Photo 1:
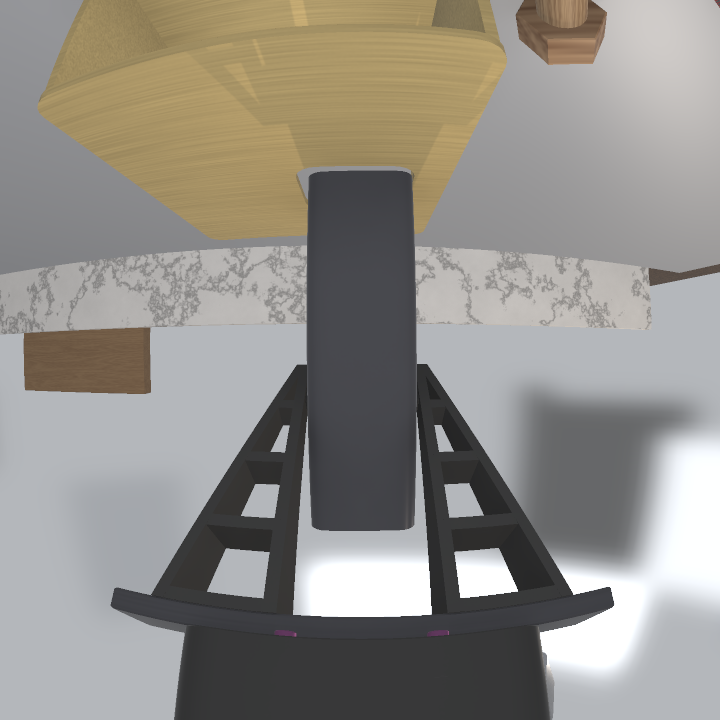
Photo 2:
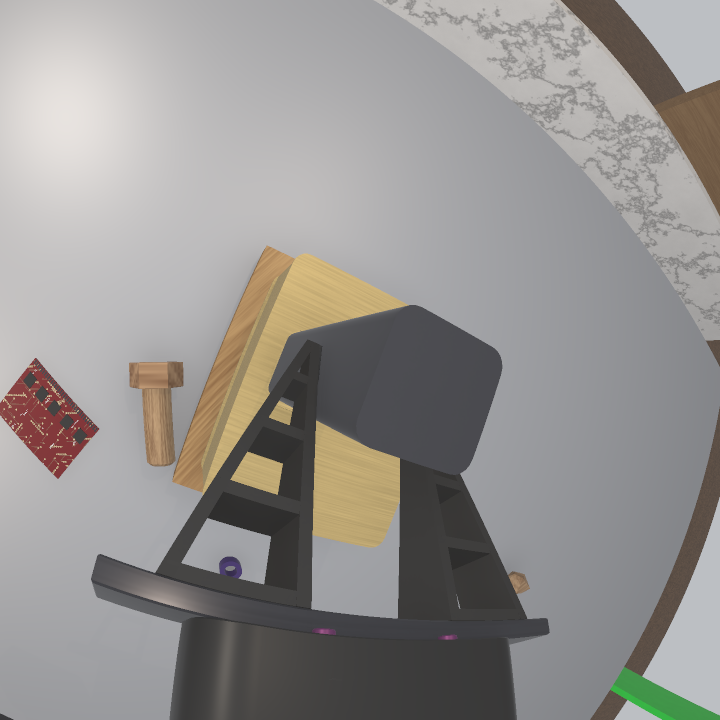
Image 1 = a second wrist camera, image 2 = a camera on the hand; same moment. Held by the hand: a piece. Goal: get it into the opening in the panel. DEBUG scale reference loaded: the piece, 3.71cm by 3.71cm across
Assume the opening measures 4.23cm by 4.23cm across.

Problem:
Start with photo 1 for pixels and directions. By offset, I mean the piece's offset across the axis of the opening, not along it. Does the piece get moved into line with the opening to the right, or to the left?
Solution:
left
